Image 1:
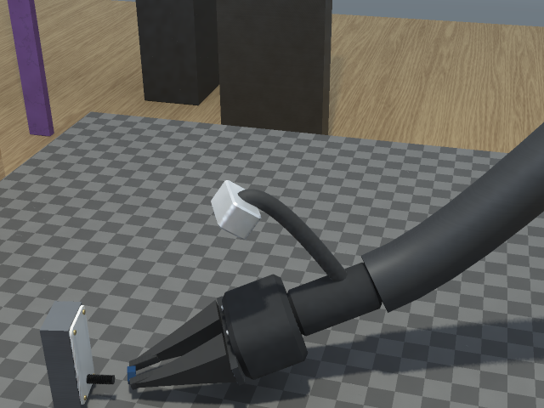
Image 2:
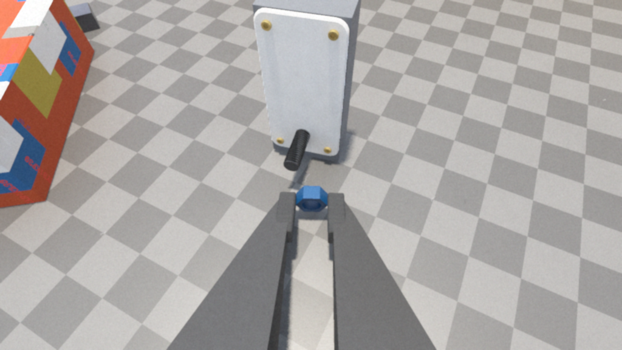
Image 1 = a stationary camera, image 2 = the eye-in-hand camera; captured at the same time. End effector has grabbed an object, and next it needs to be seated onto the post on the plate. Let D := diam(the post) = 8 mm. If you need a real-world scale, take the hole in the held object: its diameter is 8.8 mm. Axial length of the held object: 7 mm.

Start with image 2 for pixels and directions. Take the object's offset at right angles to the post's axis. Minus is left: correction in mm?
-13.6 mm
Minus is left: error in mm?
13.6 mm
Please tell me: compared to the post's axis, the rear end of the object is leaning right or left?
Right
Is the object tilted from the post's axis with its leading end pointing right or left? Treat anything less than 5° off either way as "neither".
Left
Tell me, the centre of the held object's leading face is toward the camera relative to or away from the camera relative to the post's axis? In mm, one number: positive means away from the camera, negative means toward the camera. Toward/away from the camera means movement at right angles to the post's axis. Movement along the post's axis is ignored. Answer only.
3.1
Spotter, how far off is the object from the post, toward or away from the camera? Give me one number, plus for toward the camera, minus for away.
-3.1 mm
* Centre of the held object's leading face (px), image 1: x=127, y=375
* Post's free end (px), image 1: x=113, y=379
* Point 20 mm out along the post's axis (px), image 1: x=138, y=380
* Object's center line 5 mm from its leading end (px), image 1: x=133, y=374
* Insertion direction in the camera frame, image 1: [-1.00, -0.02, 0.05]
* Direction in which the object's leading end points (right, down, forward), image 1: [-0.98, 0.05, -0.17]
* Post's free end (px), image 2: x=290, y=166
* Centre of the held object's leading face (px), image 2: x=312, y=192
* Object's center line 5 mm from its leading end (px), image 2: x=311, y=201
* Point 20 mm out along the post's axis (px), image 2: x=277, y=201
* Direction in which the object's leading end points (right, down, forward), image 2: [0.03, -0.83, 0.55]
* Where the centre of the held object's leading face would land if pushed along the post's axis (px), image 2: x=316, y=179
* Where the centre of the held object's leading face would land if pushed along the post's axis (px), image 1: x=118, y=375
